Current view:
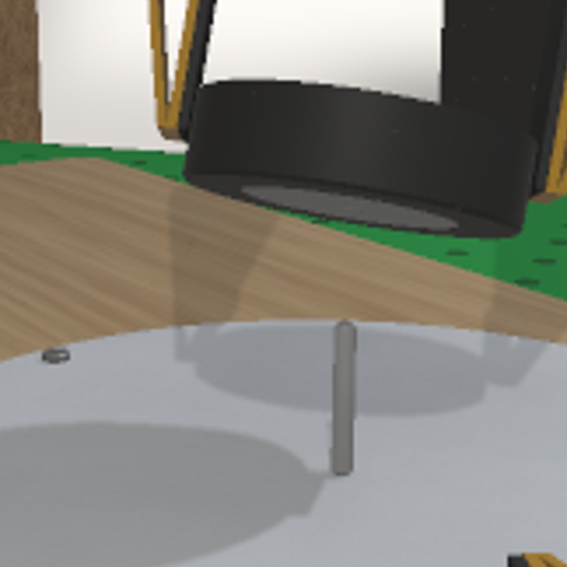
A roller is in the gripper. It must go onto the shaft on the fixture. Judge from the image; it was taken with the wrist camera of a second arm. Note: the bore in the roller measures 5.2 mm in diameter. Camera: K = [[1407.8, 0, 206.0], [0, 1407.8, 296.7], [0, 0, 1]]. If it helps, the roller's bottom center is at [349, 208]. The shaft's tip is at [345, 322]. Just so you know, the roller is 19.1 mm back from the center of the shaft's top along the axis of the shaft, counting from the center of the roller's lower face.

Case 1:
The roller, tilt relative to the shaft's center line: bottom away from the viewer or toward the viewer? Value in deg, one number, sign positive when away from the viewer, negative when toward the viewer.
-18
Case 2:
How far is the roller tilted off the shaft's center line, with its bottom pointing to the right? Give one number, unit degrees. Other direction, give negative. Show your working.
Bottom at [349, 208]
10 mm back along its center line: [359, 150]
If it were straight, that would be at [350, 150]
The difference has a component of 8.8 px to the right
At about 5.95 px/mm, that's 8.8 / 5.95 = 1.5 mm
Its back end leans asin(1.5 / 10) = 9° that way, so its bottom points to the left
Final answer: -9
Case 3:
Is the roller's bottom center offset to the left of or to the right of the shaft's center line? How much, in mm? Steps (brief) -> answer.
Bottom at [349, 208], shaft at [345, 322]
Gap along the axis ≈ 19.1 mm
Pushed straight on, it lands at [346, 316]
Its miss has a component of 1.2 px to the right
Scale that way ≈ 5.83 px/mm
Offset = 1.2 / 5.83 = 0.2 mm
Final answer: 0.2 mm right
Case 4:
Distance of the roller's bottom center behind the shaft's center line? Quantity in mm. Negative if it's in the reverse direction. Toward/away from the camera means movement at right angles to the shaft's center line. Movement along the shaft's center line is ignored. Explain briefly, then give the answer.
Bottom at [349, 208], shaft at [345, 322]
Gap along the axis ≈ 19.1 mm
Pushed straight on, it lands at [346, 316]
Its miss has a component of 6.0 px away from the viewer
Scale that way ≈ 1.63 px/mm
Offset = 6.0 / 1.63 = 3.7 mm
Final answer: +3.7
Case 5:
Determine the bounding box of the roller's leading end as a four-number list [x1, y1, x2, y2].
[181, 173, 521, 239]
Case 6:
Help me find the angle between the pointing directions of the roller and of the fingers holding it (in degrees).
0
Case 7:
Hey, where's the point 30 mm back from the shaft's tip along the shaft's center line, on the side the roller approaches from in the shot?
[349, 148]
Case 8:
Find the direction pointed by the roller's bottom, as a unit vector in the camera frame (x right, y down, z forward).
[-0.17, 0.98, -0.02]
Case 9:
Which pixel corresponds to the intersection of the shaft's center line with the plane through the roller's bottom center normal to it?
[348, 213]
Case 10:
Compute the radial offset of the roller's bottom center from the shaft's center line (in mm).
3.7
